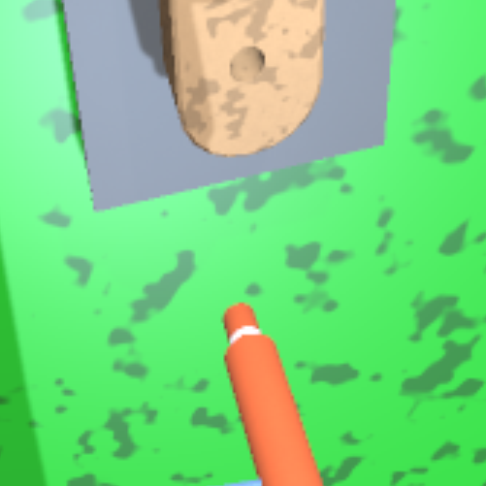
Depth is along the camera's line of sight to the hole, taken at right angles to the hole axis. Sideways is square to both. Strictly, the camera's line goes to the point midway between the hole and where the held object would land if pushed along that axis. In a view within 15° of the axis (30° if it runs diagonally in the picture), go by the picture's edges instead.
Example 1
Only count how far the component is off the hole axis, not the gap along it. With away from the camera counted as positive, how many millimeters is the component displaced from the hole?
21.0 mm
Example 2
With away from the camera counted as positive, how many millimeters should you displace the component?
-21.0 mm
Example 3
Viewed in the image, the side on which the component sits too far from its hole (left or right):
Left
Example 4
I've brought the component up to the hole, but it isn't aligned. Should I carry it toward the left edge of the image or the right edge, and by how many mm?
The right edge, 11.3 mm
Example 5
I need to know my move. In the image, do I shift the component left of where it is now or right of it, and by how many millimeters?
Right of it, 11.3 mm
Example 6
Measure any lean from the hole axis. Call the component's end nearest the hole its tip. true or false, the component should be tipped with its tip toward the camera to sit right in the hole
true
